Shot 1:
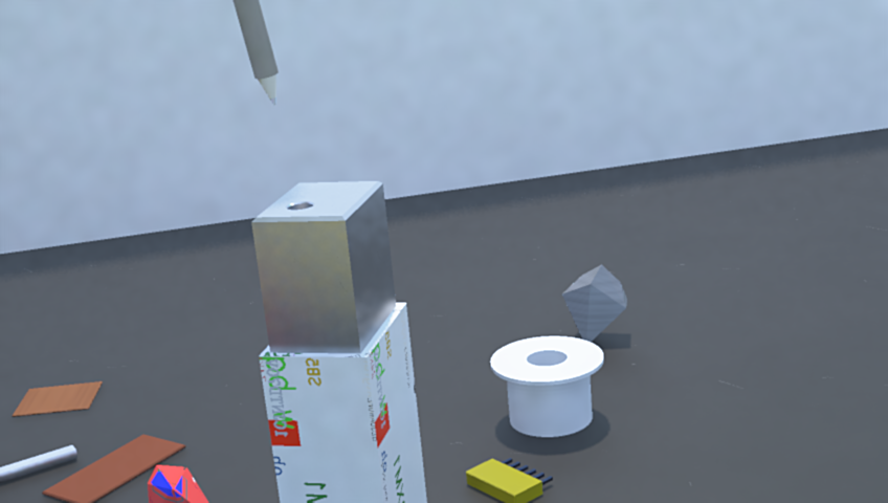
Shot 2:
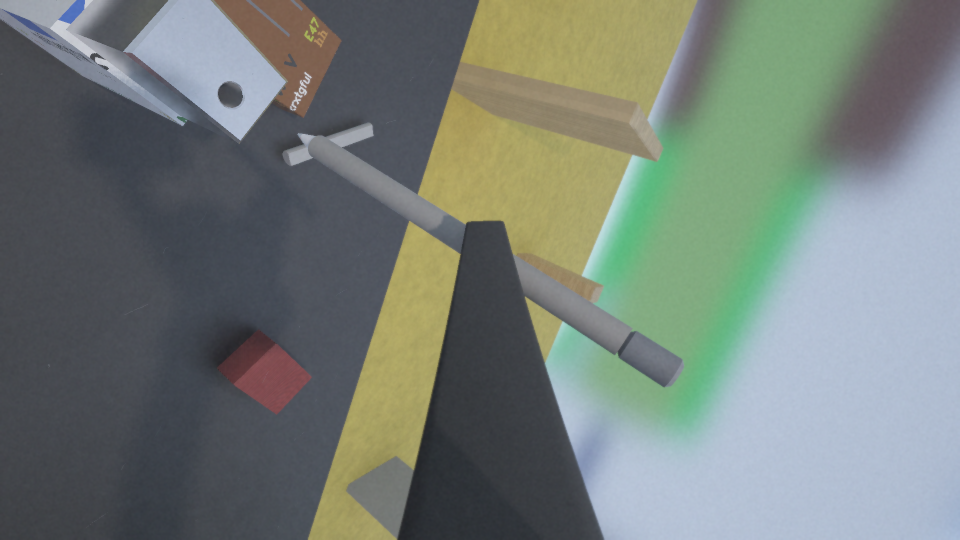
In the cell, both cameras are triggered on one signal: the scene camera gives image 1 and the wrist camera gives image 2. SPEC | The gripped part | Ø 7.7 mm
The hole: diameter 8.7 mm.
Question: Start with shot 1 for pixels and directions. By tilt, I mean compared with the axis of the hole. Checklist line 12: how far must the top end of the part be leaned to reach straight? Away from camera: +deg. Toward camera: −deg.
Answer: 5.1°
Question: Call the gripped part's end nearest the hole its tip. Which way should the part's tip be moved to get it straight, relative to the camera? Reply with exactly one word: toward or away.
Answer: toward
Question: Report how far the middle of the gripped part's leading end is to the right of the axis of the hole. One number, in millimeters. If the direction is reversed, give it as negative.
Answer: -4
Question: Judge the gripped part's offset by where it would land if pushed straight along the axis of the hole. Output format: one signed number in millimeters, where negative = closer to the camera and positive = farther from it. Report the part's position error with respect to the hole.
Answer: -4
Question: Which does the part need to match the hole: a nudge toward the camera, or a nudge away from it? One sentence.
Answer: It needs a nudge away from the camera.
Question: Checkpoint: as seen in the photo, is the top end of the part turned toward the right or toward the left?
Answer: left
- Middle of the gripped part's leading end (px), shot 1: (274,104)
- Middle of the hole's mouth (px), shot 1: (300,205)
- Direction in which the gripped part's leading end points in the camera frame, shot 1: [0.21, 0.89, 0.40]
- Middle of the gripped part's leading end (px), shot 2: (298,134)
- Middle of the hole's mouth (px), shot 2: (231,95)
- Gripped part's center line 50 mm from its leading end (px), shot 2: (407,204)
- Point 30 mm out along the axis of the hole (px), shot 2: (281,115)
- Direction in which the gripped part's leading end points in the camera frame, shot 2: [-0.78, -0.52, 0.34]
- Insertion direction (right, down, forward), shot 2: [-0.80, -0.40, 0.45]
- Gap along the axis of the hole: 35 mm
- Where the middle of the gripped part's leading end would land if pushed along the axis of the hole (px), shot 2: (240,110)
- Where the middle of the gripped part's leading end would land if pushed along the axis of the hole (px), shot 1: (288,210)
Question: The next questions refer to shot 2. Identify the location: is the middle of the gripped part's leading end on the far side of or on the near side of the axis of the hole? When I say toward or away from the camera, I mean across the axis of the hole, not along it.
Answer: Far side
